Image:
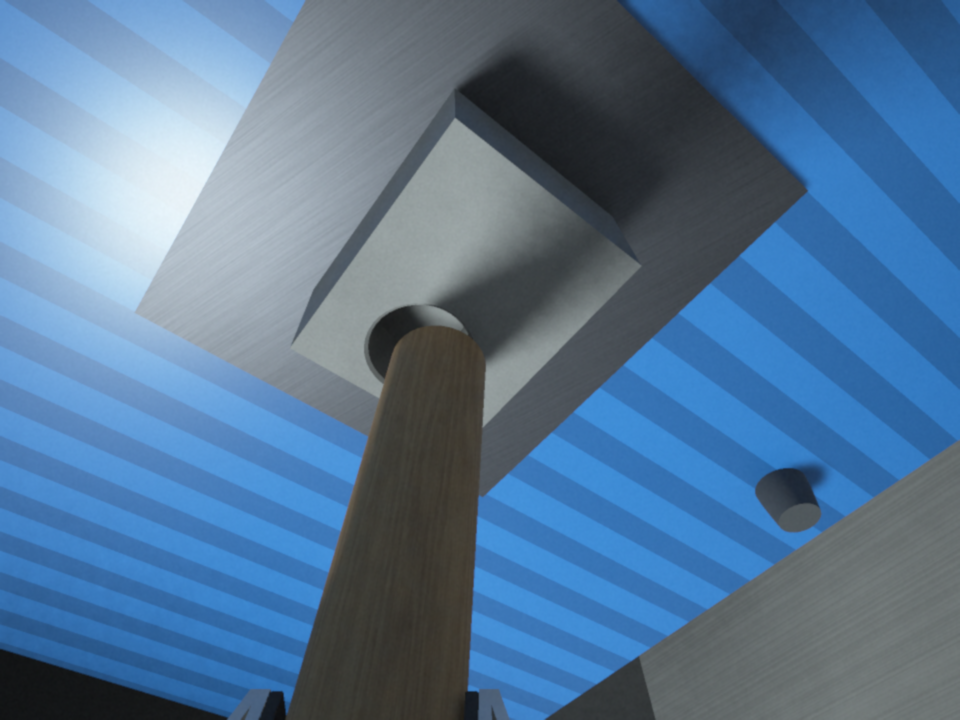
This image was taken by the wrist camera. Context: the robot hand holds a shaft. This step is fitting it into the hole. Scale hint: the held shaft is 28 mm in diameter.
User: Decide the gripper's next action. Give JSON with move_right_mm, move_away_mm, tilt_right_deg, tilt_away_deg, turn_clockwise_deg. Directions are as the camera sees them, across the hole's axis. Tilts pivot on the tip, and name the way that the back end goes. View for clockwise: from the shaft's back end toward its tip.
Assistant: {"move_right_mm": -5.9, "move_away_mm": 2.1, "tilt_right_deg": 4, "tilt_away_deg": 0, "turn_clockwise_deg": 0}
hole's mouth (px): (419, 352)
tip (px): (438, 366)
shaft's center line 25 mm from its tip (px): (429, 419)
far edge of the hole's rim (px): (417, 393)
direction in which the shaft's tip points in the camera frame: [0.04, -0.54, 0.84]
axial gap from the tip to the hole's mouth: 11 mm
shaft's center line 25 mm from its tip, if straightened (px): (436, 420)
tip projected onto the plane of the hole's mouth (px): (439, 347)
